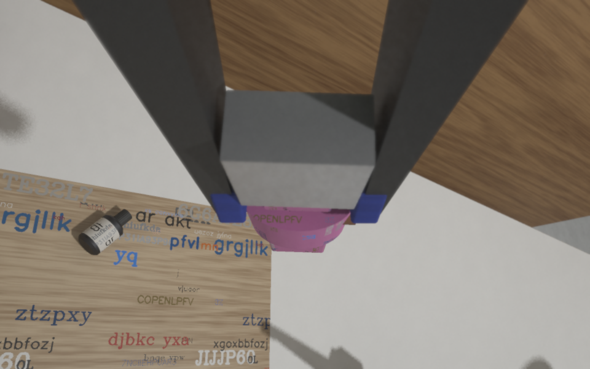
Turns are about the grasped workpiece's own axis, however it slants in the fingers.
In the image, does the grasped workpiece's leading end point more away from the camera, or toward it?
away
